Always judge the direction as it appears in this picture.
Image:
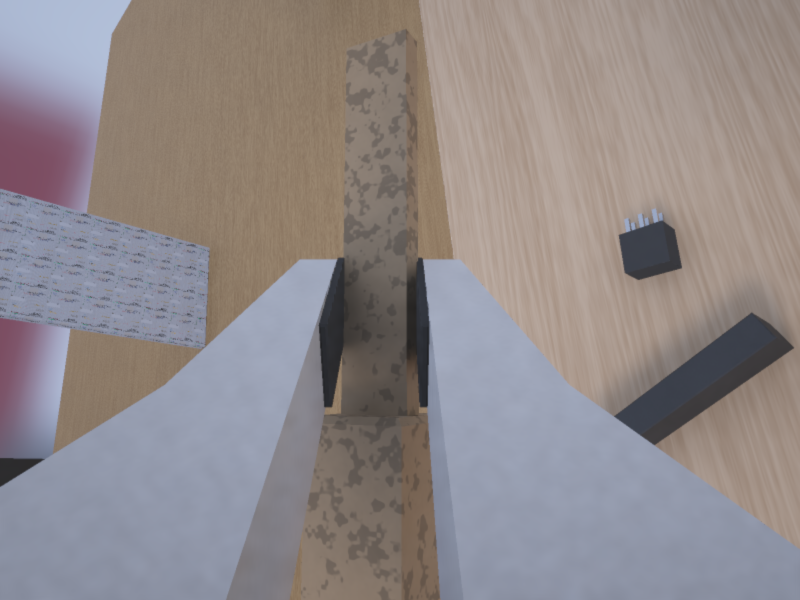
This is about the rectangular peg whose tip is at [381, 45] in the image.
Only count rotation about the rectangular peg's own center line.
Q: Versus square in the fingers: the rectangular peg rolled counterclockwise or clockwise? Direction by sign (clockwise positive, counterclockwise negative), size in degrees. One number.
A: -27.9
